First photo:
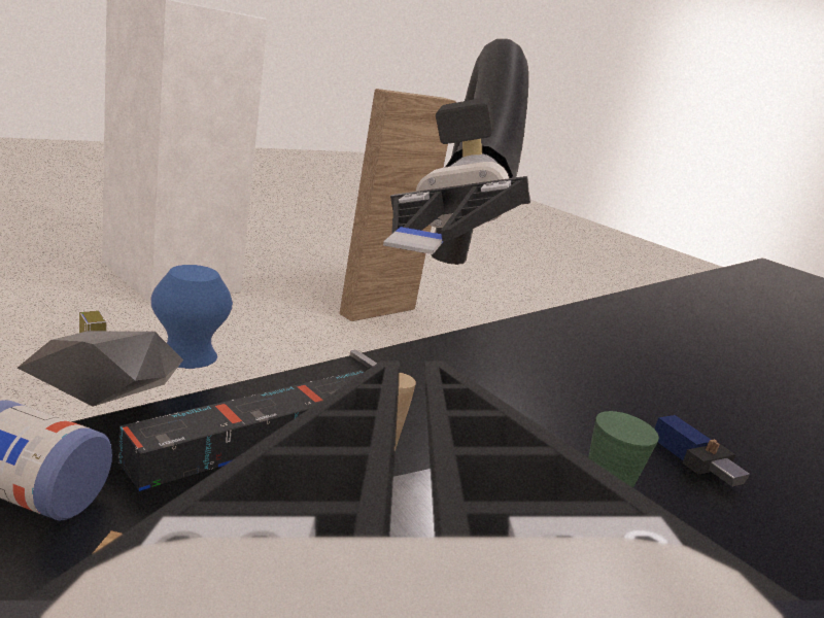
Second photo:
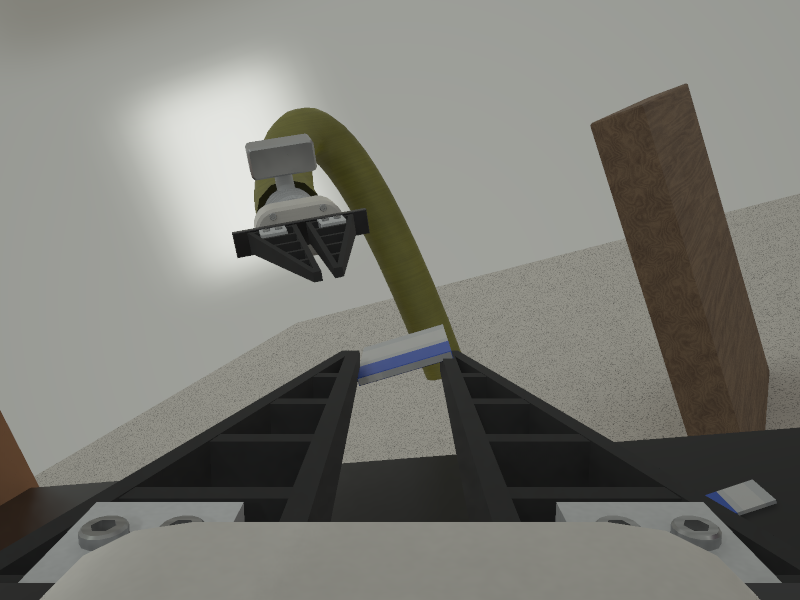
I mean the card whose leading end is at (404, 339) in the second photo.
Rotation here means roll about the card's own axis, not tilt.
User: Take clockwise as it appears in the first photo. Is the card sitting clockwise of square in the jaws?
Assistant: yes
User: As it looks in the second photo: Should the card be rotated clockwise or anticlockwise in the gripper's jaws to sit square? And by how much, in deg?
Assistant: clockwise, 17 degrees
